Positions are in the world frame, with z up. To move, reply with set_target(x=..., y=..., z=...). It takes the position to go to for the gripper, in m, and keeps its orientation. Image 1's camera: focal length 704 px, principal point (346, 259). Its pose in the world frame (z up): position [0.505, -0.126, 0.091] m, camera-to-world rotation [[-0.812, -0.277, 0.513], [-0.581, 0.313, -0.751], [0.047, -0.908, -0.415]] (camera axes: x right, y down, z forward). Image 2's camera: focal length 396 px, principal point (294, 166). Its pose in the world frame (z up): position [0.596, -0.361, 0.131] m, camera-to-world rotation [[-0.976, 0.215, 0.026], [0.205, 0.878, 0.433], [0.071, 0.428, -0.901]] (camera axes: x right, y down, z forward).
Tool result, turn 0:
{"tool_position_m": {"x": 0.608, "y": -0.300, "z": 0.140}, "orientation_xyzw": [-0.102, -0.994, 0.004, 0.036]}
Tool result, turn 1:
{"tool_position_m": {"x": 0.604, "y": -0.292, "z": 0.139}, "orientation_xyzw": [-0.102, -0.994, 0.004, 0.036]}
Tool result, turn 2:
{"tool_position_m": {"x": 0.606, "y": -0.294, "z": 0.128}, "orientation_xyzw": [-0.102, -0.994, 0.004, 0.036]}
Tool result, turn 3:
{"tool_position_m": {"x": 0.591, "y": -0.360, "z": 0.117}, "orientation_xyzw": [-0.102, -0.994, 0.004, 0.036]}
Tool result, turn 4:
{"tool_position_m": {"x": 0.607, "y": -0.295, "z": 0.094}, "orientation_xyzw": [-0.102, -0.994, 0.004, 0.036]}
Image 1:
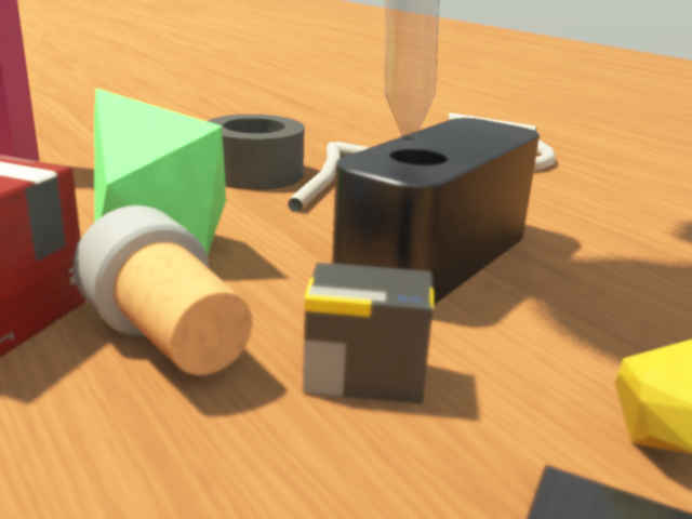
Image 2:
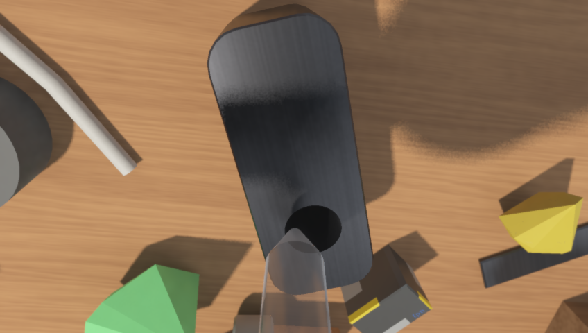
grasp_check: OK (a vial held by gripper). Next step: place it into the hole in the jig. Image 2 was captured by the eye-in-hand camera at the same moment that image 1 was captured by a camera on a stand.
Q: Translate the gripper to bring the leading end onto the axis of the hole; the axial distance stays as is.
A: set_target(x=0.602, y=-0.292, z=0.094)

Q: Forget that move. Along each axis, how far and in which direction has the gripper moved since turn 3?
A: {"x": 0.016, "y": 0.065, "z": -0.023}

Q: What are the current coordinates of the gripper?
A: {"x": 0.607, "y": -0.295, "z": 0.094}

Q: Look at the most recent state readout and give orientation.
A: [-0.102, -0.994, 0.004, 0.036]
